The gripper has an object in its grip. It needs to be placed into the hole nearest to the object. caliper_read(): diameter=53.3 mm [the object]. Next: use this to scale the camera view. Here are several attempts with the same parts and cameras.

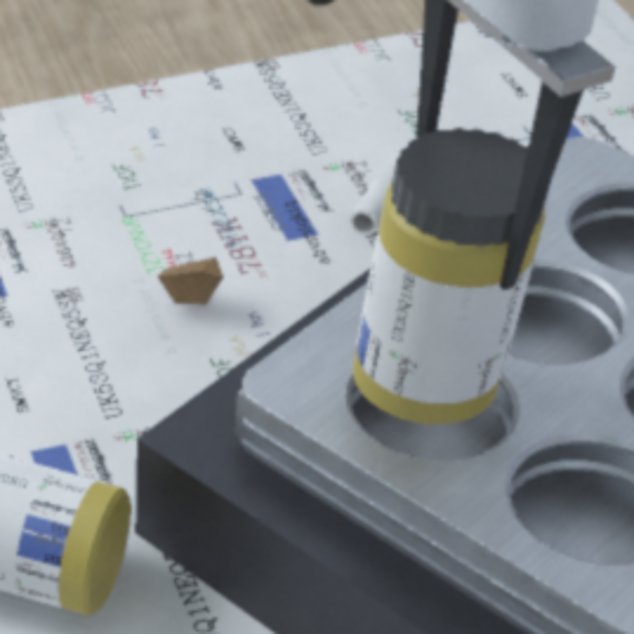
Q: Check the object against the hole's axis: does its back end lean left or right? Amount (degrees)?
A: 2 deg right
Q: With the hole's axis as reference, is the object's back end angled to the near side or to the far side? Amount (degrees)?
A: 1 deg to the far side
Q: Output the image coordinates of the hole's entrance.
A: x=432, y=400
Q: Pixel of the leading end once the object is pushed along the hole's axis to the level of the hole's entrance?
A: x=420, y=396

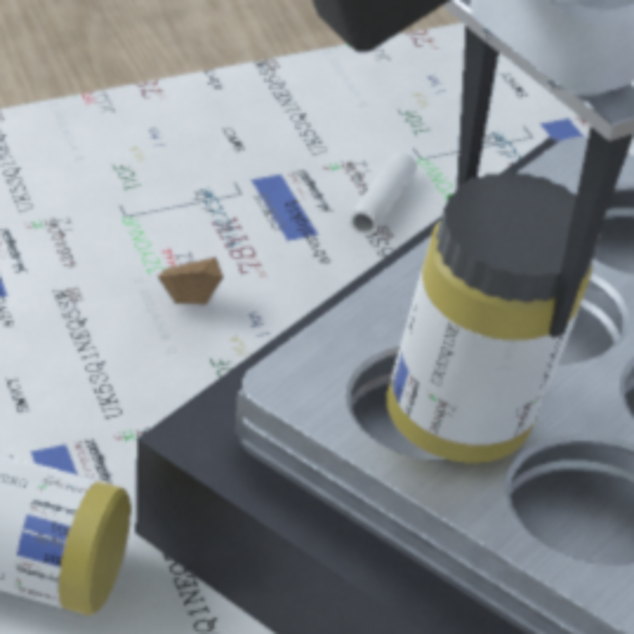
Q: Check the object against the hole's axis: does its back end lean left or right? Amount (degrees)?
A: 4 deg right
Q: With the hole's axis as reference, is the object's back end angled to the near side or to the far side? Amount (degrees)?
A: 4 deg to the near side
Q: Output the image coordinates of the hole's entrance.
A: x=432, y=400
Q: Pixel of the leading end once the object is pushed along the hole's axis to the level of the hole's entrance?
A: x=457, y=416

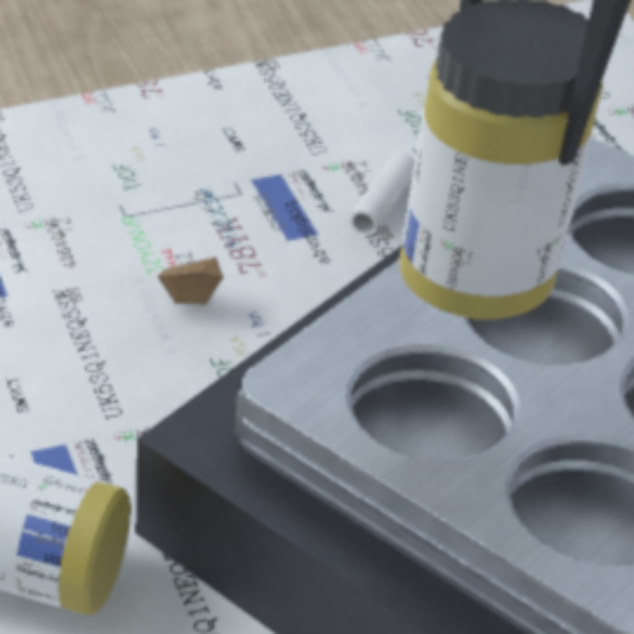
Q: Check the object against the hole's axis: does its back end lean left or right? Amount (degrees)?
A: 0 deg
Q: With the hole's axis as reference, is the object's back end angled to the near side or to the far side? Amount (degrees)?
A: 0 deg
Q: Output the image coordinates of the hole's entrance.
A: x=432, y=400
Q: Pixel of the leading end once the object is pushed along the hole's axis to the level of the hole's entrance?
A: x=451, y=393

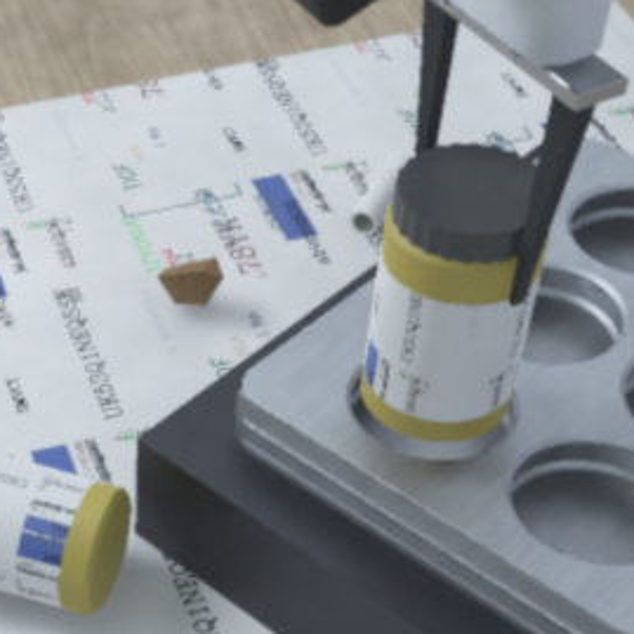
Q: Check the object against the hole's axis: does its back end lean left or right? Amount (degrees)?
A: 0 deg
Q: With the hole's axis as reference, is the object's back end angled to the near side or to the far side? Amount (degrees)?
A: 0 deg
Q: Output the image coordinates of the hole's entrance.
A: x=432, y=400
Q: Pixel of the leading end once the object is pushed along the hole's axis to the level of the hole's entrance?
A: x=429, y=416

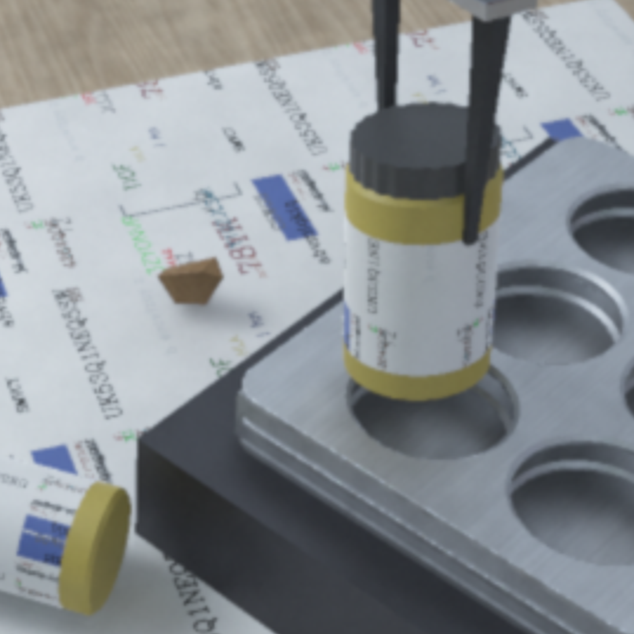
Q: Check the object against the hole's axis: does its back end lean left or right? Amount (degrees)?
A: 6 deg left
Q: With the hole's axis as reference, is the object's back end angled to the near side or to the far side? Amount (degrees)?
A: 7 deg to the far side
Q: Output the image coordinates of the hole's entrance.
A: x=432, y=400
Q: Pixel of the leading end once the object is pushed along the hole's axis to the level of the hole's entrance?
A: x=411, y=386

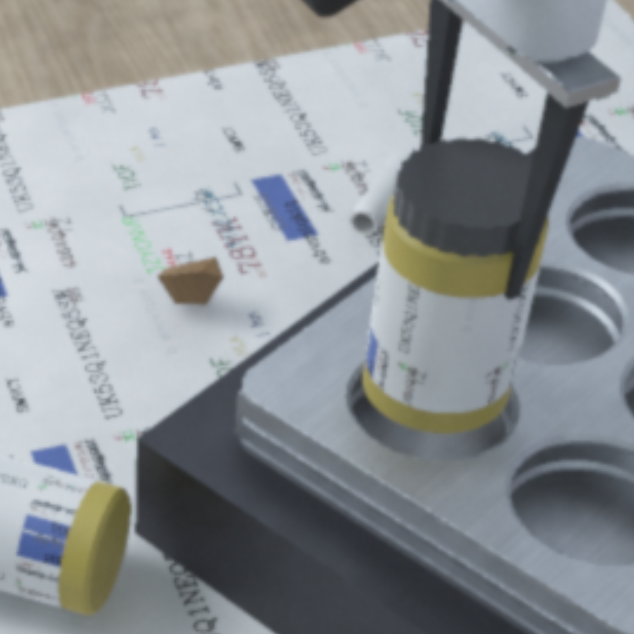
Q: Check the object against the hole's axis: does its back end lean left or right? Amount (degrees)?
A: 0 deg
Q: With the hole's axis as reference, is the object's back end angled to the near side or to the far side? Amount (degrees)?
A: 0 deg
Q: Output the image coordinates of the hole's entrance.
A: x=432, y=400
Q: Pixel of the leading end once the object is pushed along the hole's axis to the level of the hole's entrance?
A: x=432, y=400

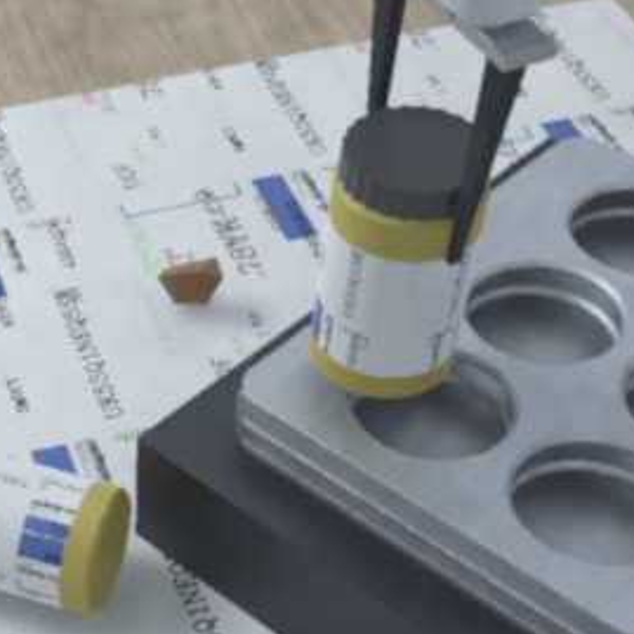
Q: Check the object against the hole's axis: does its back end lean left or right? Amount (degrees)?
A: 1 deg right
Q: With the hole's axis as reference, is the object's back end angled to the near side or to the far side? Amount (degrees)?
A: 0 deg
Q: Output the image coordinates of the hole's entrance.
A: x=432, y=400
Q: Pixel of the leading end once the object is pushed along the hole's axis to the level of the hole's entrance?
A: x=375, y=374

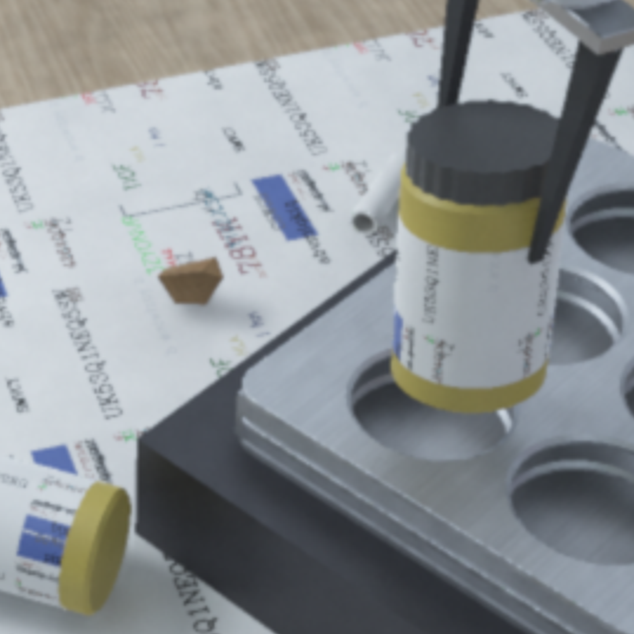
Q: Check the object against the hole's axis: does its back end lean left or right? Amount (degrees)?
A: 6 deg left
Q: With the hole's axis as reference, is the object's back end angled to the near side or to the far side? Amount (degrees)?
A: 6 deg to the far side
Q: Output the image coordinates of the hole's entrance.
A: x=432, y=400
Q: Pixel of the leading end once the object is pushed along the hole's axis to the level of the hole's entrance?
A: x=455, y=429
